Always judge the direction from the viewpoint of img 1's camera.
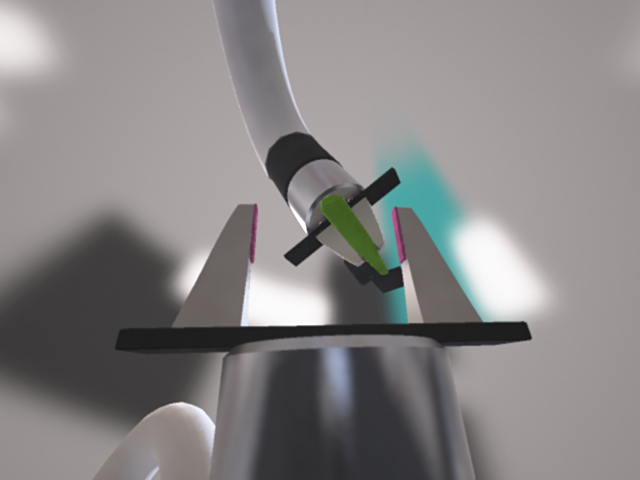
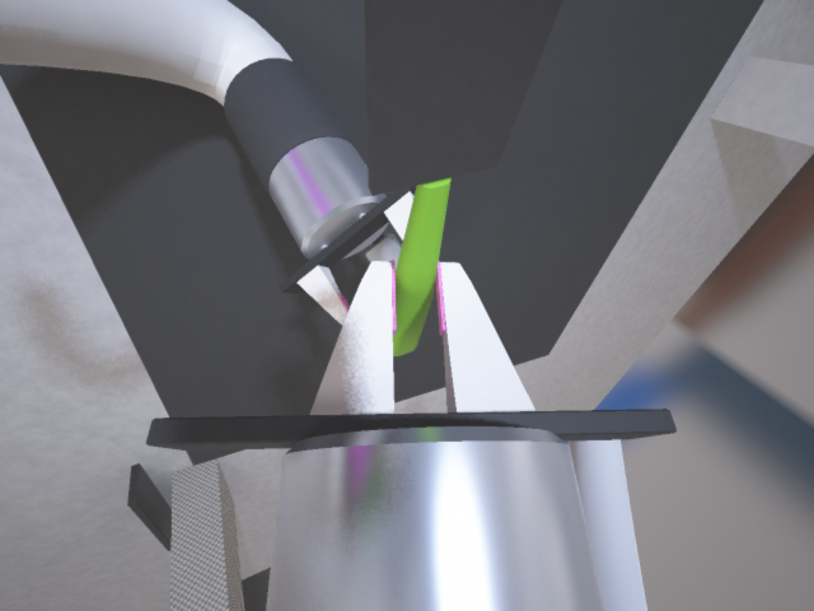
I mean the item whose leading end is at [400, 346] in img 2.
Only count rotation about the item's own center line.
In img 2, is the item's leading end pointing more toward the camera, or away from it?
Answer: away
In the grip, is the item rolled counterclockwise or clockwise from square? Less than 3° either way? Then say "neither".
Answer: clockwise
